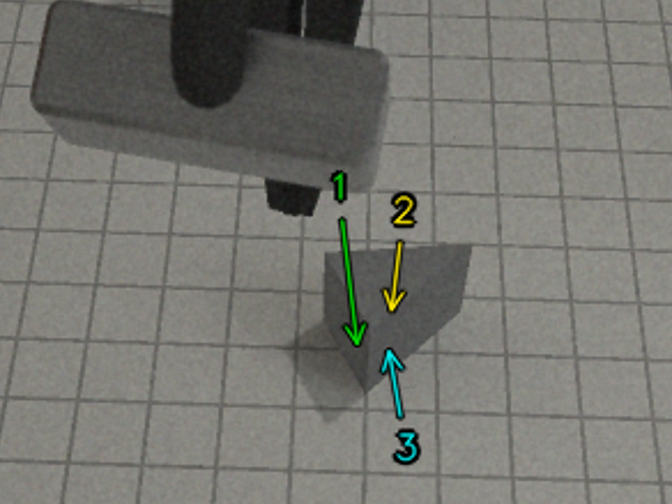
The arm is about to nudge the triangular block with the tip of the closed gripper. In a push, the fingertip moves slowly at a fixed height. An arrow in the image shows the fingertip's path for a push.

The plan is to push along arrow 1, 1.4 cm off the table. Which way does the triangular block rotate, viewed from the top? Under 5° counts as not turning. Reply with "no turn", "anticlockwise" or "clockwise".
anticlockwise
